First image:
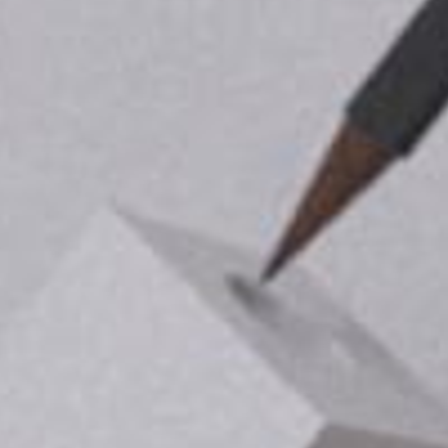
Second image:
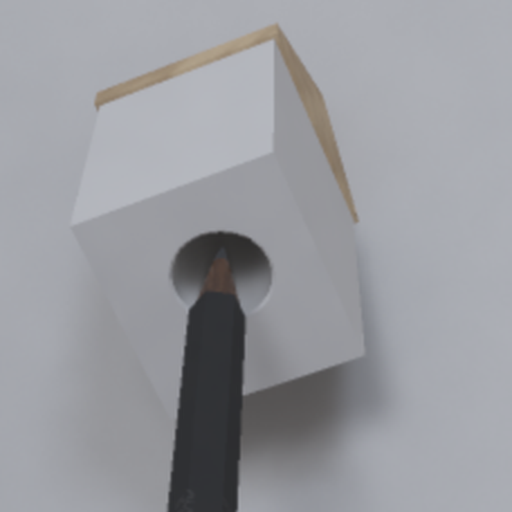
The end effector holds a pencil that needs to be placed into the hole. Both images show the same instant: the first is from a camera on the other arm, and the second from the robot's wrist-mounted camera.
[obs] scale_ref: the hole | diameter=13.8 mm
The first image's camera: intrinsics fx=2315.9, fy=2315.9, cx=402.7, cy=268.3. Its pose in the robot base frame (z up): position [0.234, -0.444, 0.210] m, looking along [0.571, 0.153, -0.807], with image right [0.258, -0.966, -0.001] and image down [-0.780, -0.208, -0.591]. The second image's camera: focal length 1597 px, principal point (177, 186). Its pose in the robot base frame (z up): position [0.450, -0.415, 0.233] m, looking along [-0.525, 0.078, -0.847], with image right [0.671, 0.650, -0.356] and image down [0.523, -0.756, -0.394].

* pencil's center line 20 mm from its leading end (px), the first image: (398, 103)
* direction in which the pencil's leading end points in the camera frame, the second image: [0.06, -0.45, 0.89]
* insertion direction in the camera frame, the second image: [0.06, -0.45, 0.89]
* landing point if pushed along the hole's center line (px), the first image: (247, 301)
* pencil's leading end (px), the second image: (222, 250)

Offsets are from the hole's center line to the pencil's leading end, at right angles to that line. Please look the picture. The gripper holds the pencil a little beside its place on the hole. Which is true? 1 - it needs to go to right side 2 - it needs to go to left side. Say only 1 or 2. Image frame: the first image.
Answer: 1

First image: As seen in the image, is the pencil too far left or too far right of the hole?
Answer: Too far left
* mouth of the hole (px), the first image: (291, 323)

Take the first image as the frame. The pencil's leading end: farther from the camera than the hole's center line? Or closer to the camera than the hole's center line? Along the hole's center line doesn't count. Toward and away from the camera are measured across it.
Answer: closer

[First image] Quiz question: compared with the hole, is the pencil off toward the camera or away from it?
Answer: Toward it
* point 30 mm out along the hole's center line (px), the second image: (213, 401)
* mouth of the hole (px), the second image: (221, 277)

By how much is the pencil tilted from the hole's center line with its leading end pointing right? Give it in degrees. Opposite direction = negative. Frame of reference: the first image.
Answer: 0
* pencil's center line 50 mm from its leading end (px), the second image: (204, 477)
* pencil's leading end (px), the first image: (261, 283)
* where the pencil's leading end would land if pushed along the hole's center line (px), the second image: (222, 242)
